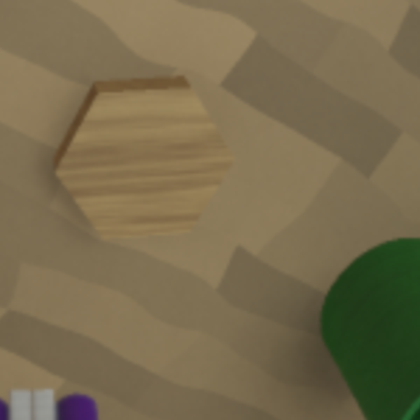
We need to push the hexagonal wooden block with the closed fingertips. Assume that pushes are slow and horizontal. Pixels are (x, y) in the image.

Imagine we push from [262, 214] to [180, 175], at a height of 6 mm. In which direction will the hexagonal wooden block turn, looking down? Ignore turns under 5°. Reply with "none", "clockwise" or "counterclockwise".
none
